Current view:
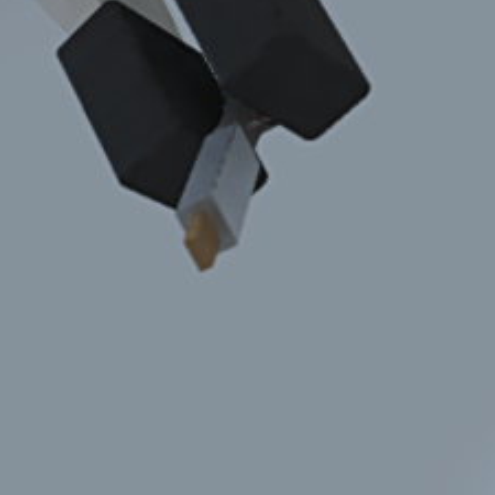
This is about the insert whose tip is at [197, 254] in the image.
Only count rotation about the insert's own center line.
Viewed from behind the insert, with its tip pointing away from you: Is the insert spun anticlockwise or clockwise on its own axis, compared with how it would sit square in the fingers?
Anticlockwise
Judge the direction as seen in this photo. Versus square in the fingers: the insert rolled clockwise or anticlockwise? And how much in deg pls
16° clockwise
